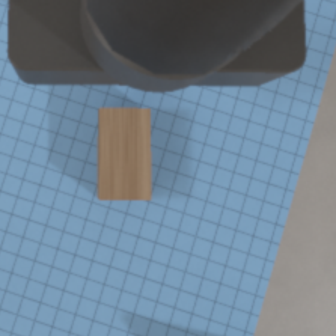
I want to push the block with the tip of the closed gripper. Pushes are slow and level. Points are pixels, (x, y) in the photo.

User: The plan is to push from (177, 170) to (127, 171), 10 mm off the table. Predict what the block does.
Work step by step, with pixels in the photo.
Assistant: In the photo, it goes mostly left.
The center of mass is at (123, 154).
The push's line passes below the center of mass.
Pushing left, below the center of mass, turns it clockwise.
Answer: It slides, and turns clockwise by about 30° (seen from above).
